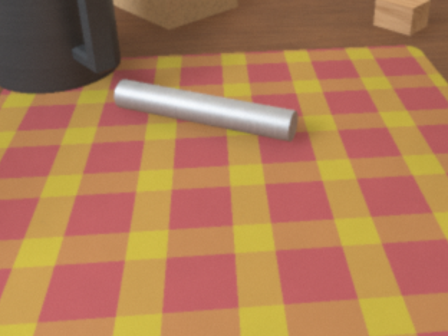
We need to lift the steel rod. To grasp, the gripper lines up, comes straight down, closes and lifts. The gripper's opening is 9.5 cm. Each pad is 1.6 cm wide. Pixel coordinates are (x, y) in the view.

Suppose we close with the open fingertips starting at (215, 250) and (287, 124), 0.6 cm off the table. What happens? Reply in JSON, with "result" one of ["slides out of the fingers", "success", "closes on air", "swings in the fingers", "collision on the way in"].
{"result": "collision on the way in"}
